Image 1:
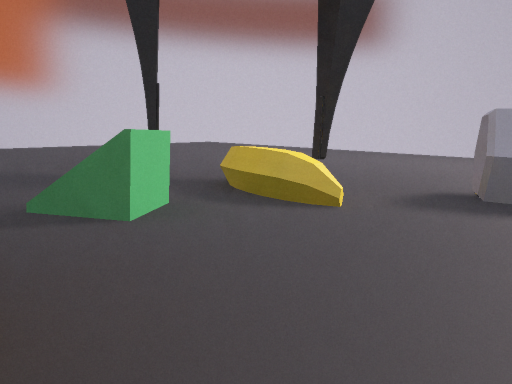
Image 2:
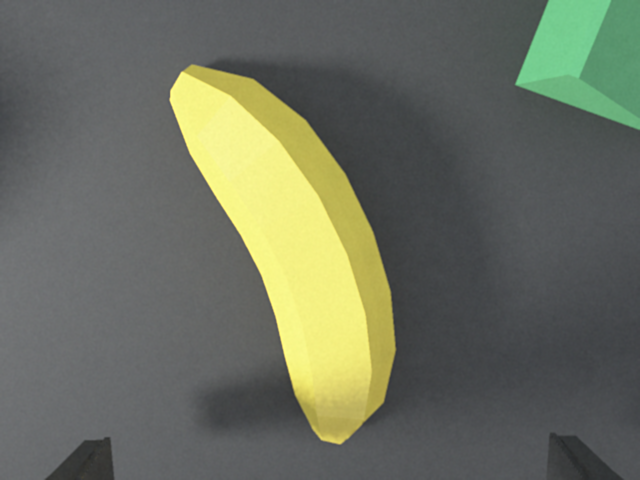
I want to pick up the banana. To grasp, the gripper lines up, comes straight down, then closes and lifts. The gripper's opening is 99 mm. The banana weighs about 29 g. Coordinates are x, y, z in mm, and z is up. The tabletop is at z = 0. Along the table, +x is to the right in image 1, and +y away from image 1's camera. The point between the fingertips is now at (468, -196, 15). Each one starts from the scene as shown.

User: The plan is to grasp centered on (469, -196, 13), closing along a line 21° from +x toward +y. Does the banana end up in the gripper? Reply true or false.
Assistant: false

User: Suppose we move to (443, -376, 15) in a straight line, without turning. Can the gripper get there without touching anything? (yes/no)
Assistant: no

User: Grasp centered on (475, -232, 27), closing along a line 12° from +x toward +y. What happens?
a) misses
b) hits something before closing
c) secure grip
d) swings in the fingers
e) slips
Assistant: a

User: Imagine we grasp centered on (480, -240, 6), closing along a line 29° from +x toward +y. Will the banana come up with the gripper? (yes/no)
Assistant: yes

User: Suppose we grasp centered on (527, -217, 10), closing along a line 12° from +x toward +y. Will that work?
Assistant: No

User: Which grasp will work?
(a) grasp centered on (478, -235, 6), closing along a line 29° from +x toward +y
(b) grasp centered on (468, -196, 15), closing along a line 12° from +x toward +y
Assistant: (a)

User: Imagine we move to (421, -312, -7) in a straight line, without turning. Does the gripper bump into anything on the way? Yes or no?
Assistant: Yes
